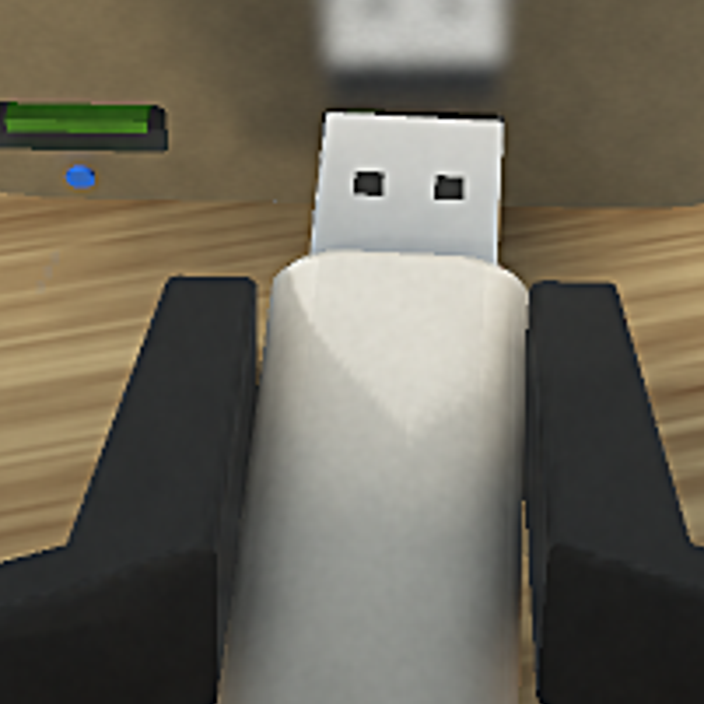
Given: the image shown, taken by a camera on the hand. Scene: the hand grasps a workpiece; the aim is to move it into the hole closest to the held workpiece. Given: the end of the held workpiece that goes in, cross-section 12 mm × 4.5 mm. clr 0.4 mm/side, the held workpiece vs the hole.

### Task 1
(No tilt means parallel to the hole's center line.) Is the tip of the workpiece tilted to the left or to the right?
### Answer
The tip is tilted to the right.
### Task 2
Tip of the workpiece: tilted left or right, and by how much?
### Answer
Right by 2°
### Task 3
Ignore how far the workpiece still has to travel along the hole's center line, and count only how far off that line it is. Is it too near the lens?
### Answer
Yes
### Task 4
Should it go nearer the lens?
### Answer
No
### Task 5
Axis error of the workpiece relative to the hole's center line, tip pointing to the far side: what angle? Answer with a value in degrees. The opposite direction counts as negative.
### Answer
-3
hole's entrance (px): (412, 135)
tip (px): (414, 133)
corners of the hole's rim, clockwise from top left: (321, 109), (505, 114), (500, 159), (322, 155)
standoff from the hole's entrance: 2 mm
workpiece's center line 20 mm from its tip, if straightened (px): (405, 395)
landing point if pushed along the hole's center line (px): (415, 108)
